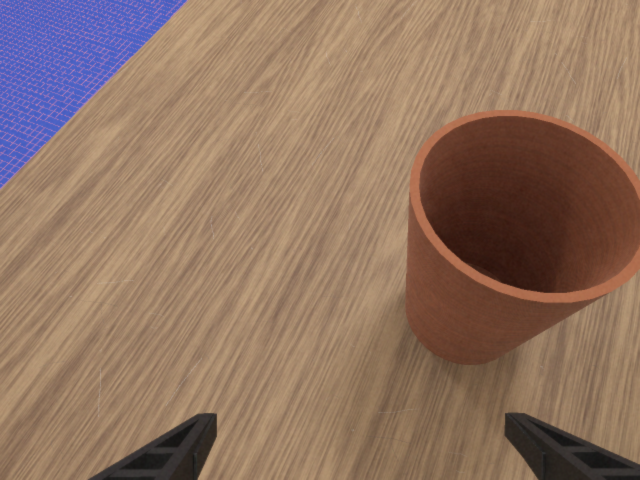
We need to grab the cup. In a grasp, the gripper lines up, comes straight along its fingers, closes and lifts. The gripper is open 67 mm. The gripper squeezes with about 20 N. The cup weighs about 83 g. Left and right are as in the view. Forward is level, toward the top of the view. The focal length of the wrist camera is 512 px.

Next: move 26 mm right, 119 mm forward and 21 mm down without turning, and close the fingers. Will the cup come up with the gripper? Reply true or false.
false

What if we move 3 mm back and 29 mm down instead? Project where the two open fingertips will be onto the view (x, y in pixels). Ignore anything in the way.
[233, 458] and [474, 457]

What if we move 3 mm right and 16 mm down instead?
[238, 438] and [496, 437]
